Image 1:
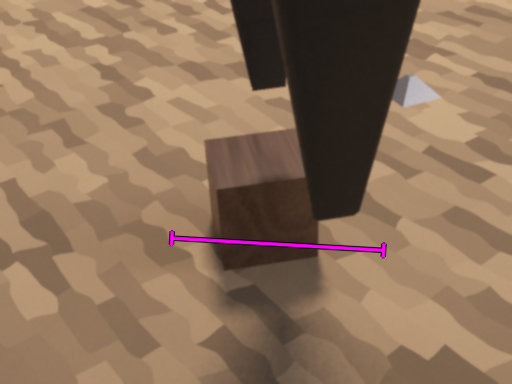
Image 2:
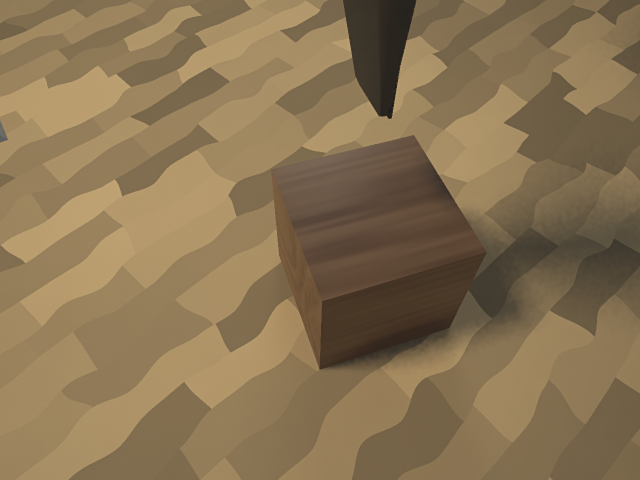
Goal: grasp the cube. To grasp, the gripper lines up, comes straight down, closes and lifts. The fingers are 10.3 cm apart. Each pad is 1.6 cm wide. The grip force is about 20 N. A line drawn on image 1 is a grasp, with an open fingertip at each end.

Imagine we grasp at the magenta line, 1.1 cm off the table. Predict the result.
It's held firmly, and lifts cleanly.
